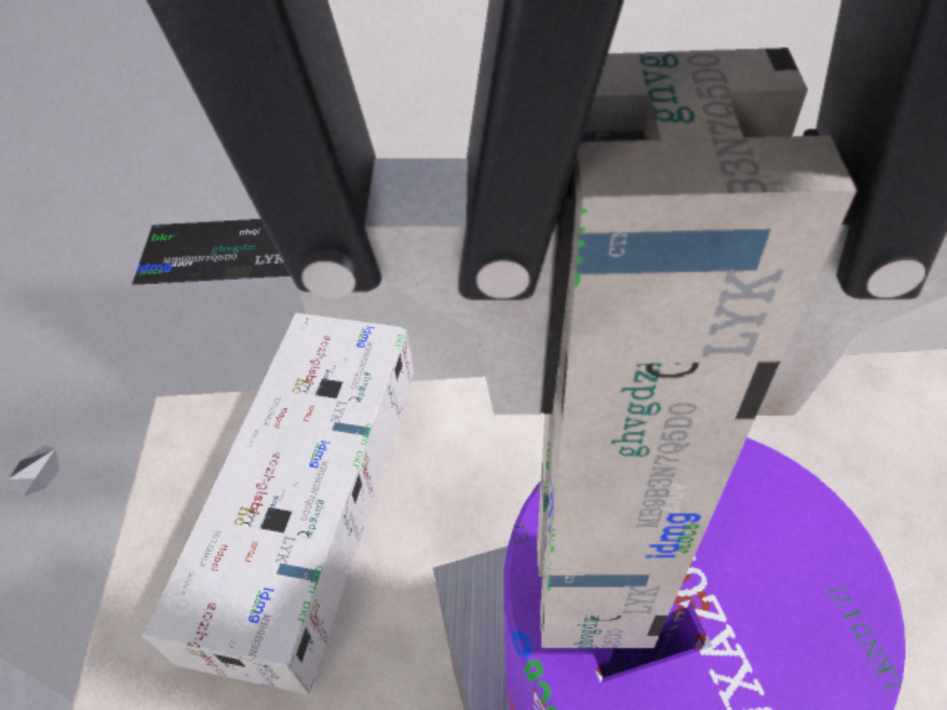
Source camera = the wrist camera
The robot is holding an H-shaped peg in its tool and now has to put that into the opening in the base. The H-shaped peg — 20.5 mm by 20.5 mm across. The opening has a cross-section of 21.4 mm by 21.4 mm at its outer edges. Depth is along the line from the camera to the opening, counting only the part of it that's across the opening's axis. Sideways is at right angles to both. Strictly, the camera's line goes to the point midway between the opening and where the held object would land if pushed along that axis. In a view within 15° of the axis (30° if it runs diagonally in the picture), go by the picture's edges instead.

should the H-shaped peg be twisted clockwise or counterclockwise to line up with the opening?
counterclockwise

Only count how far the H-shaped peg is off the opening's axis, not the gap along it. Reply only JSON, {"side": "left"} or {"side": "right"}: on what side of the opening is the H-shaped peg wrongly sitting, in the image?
{"side": "left"}

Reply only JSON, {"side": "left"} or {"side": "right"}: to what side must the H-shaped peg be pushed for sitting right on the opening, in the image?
{"side": "right"}

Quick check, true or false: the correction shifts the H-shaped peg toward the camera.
False
